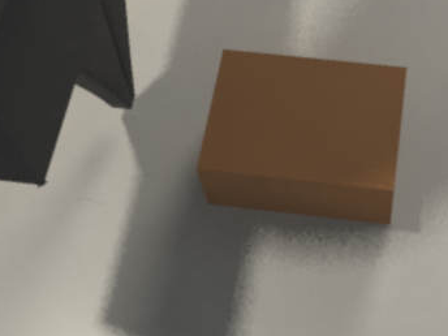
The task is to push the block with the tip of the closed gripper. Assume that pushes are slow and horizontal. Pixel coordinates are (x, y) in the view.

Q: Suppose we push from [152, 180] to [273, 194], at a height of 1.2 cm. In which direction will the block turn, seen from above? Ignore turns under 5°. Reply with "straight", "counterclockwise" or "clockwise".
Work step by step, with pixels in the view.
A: In the view, it goes mostly right.
The center of mass is at [306, 136].
The push's line passes below the center of mass.
Pushing right, below the center of mass, turns it counterclockwise.
Answer: counterclockwise
